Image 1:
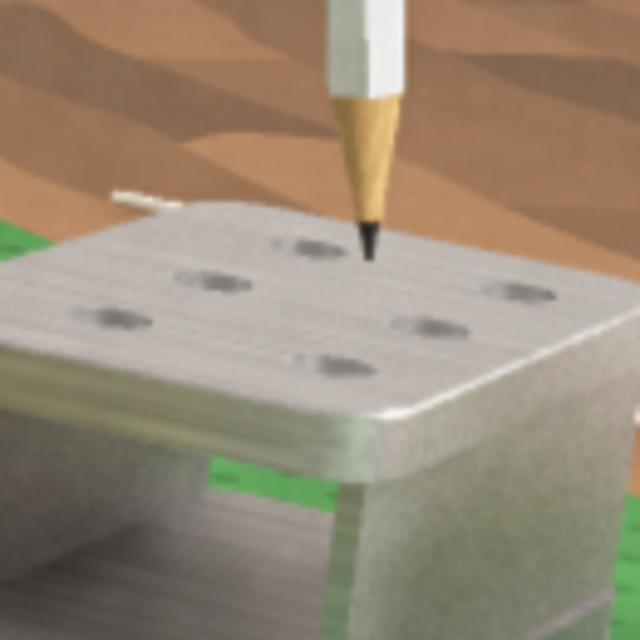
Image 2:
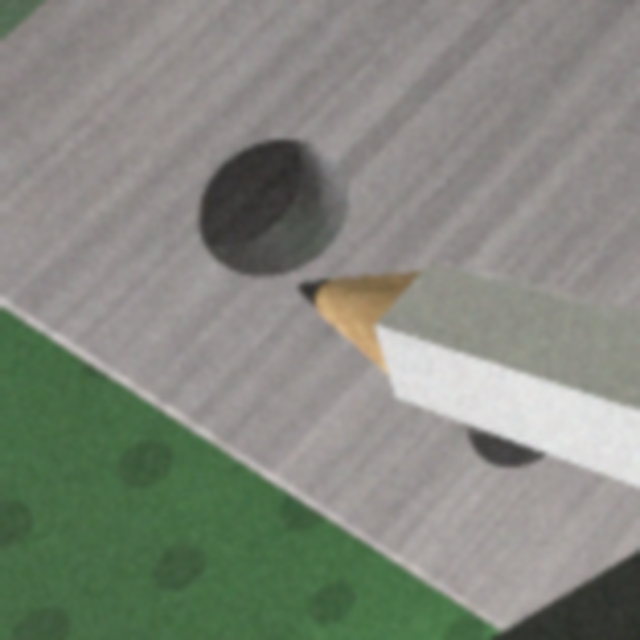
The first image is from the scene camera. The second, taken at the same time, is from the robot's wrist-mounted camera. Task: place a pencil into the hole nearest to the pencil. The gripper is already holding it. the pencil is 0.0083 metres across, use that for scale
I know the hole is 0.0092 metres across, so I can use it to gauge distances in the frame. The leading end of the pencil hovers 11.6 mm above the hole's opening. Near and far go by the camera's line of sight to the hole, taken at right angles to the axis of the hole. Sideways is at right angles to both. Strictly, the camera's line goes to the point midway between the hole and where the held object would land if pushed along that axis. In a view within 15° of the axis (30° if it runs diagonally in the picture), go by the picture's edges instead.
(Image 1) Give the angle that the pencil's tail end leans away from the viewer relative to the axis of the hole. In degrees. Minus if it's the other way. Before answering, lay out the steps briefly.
If it were straight, the pencil would be seen about 79° from end-on
It's seen about 75° from end-on
Its tail end leans 79 - 75 = 4° toward the viewer, so its leading end points away from the viewer
So: -4
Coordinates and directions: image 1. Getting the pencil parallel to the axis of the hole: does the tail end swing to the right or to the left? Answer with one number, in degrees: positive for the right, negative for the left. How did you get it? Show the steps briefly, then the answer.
Leading end at x=369, y=259
20 mm back along its center line: x=365, y=57
If it were straight, that would be at x=395, y=56
The difference has a component of 29.4 px to the left
At about 10.16 px/mm, that's 29.4 / 10.16 = 2.9 mm
Its tail end leans asin(2.9 / 20) = 8° that way, so its leading end points to the right
So: 8
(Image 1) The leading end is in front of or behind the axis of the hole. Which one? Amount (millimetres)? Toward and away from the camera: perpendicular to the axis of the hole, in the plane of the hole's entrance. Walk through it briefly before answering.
Image 1: leading end at x=369, y=259, hole at x=331, y=366
Image 2: leading end at x=305, y=288, hole at x=275, y=208
Let g be the gap along the axis, d the offset away from image 1's camera, and s the offset to the right in image 1
s ≈ 2.4 mm
In image 1 it looks 10.8 mm out along the axis: 0.98 g + 0.22 d = 10.8
In image 2 it looks 4.0 mm out along the axis: 0.49 g + 0.84 d + 0.23 s = 4.0
Solving: g = 11.6 mm, d = -2.7 mm
So: 2.7 mm in front
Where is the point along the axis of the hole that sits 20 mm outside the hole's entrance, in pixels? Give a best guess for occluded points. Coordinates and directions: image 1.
x=356, y=167
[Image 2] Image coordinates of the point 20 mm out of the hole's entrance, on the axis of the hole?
x=433, y=302
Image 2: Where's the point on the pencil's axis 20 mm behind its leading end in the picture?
x=479, y=343
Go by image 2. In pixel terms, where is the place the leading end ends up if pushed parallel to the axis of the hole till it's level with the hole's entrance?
x=218, y=233
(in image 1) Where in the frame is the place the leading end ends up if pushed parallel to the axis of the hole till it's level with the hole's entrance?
x=354, y=374
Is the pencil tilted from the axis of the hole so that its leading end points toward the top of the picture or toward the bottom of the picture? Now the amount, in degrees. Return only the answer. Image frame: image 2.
7 deg down
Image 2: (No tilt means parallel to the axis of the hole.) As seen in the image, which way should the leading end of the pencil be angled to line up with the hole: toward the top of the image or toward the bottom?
top
